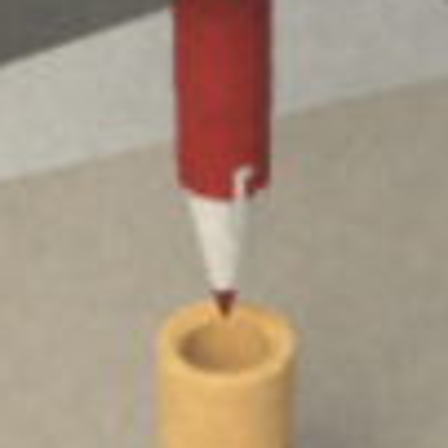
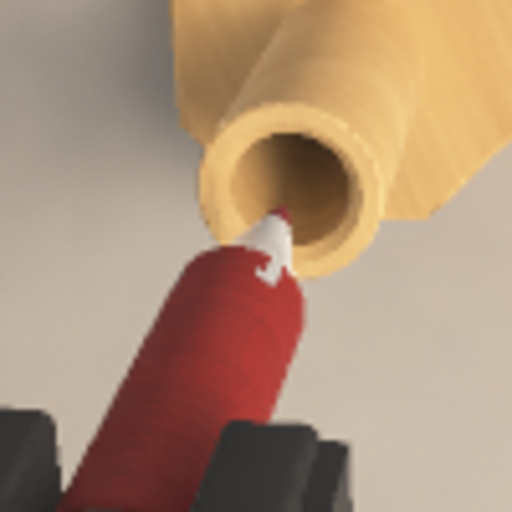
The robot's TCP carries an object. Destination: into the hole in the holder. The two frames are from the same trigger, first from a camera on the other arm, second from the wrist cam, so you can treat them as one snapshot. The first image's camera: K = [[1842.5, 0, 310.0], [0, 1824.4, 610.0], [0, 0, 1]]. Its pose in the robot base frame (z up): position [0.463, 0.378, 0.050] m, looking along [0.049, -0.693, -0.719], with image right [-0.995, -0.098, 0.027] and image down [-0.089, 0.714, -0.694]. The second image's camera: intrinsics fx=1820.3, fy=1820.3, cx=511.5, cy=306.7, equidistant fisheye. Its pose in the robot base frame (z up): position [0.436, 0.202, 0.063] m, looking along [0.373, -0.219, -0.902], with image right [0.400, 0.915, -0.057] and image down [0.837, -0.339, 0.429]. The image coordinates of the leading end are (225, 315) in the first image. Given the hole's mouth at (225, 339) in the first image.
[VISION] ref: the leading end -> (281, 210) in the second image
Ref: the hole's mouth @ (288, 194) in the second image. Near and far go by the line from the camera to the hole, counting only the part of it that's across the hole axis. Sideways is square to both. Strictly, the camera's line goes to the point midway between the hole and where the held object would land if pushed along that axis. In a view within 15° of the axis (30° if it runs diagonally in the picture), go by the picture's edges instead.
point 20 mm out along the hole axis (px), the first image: (225, 239)
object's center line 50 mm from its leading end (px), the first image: (222, 38)
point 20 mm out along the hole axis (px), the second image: (258, 261)
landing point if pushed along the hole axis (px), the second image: (288, 195)
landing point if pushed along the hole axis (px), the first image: (225, 338)

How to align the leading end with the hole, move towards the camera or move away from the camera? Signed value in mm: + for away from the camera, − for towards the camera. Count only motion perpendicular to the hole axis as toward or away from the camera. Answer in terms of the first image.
-0.1

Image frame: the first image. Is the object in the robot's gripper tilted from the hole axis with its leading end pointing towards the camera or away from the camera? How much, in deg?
towards, 0.2 degrees
